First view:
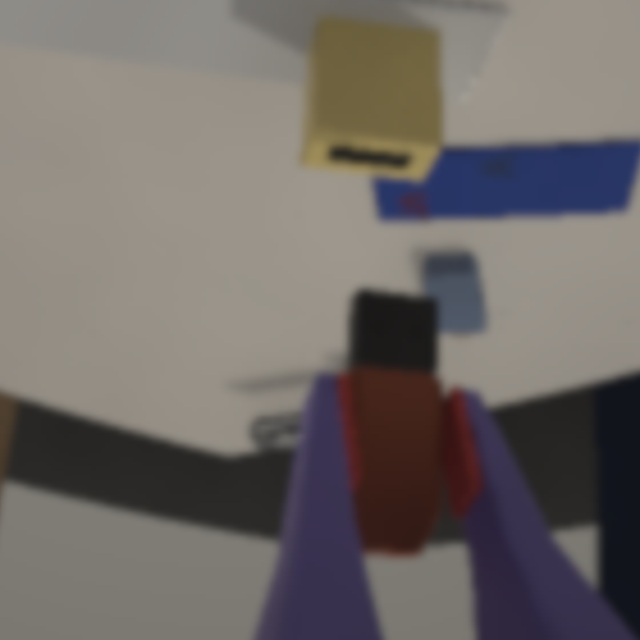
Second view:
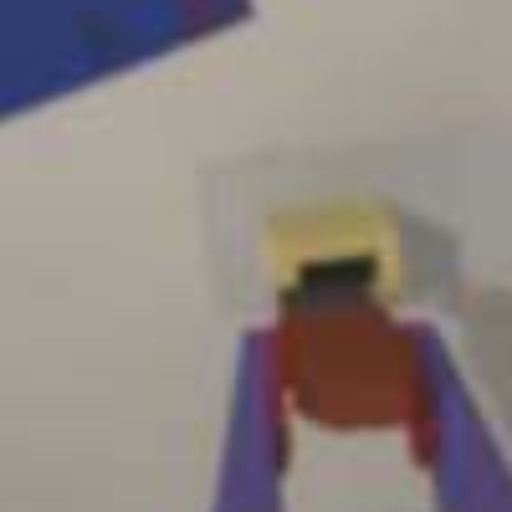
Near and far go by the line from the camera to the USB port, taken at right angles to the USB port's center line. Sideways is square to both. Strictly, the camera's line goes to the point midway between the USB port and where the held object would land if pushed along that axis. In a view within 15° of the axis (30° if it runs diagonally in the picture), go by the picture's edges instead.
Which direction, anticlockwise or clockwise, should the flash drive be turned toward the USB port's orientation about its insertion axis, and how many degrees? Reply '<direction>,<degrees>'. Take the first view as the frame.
anticlockwise,6.5
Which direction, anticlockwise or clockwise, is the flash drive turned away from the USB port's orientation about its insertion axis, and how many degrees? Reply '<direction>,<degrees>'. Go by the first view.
clockwise,6.5
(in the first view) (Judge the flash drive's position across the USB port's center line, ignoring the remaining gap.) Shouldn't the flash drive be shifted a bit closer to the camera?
Yes
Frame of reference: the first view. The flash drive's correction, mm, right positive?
-4.1 mm
